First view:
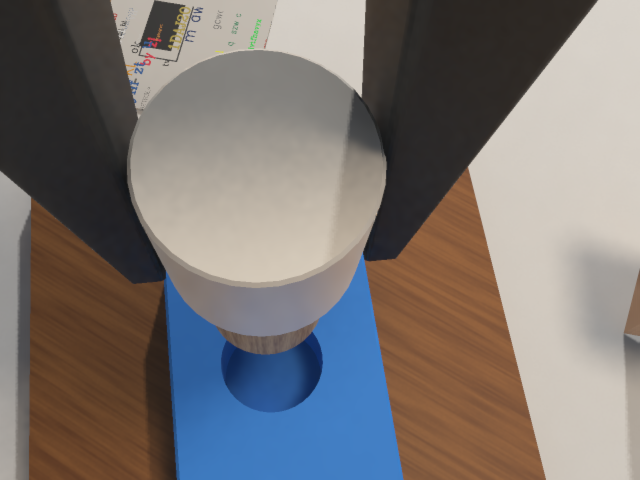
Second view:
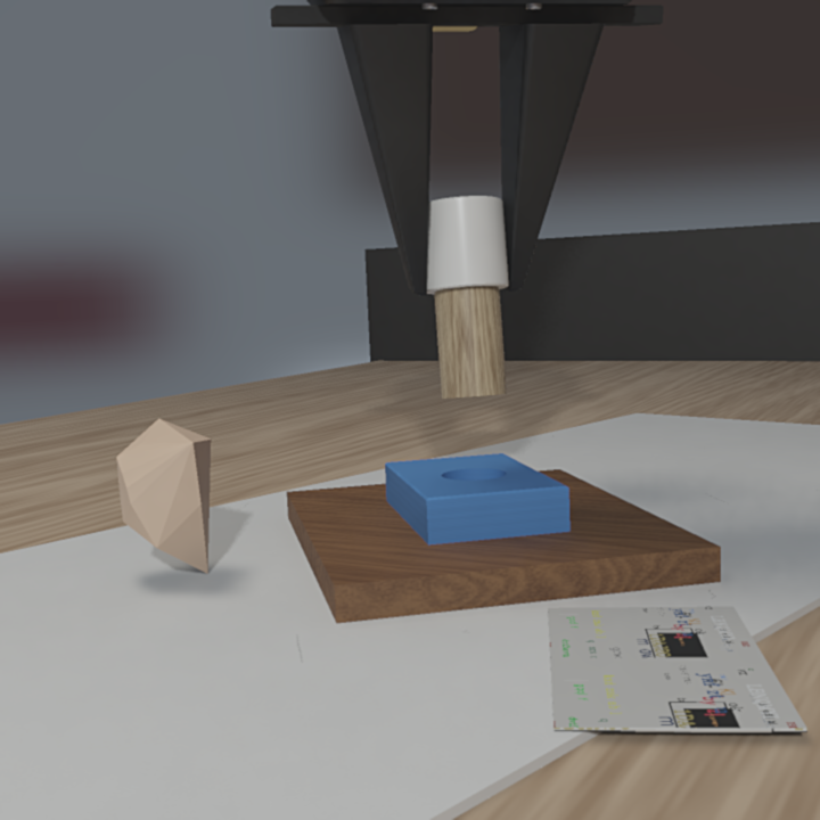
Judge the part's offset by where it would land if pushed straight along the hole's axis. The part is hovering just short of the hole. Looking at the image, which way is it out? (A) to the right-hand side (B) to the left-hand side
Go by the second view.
A
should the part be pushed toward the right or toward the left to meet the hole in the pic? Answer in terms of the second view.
toward the left
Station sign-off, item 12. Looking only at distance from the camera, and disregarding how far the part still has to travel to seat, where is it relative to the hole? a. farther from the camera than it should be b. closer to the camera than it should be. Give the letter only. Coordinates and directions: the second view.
b
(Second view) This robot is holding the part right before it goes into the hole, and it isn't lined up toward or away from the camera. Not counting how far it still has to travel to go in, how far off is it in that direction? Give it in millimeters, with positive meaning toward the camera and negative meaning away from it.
+5.5 mm
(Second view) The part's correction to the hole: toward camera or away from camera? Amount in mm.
Away from camera, 5.5 mm.
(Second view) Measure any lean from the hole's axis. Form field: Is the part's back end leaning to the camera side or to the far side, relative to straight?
The back end leans 5.9° to the far side.
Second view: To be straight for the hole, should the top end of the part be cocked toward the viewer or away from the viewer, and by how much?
Toward the viewer, 5.9°
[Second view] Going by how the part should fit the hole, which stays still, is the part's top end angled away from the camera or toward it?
The top end is angled 5.9 degrees away from the camera.
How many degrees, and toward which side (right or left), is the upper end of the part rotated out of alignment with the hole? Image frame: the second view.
2.0° to the left
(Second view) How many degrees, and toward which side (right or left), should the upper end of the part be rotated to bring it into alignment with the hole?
2.0° to the right
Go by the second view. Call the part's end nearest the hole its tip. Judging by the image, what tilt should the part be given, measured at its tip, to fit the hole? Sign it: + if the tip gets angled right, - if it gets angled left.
-2.0°
